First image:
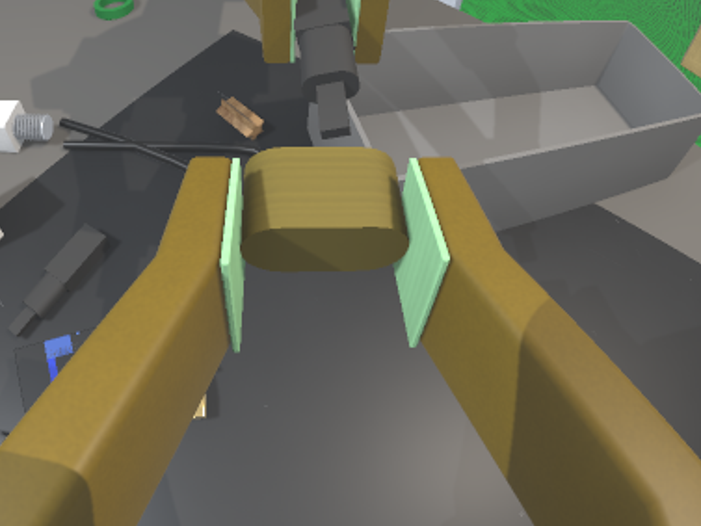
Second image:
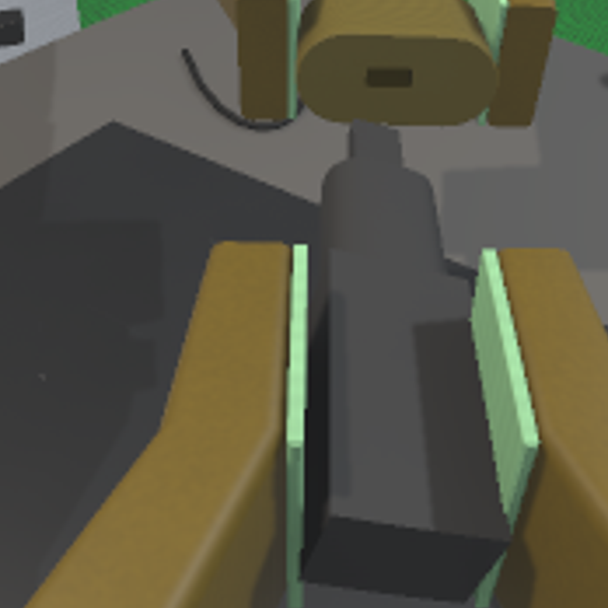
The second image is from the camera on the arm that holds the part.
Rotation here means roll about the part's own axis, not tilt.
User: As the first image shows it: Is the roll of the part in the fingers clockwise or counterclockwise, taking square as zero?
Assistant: counterclockwise
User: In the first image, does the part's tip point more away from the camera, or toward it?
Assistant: toward
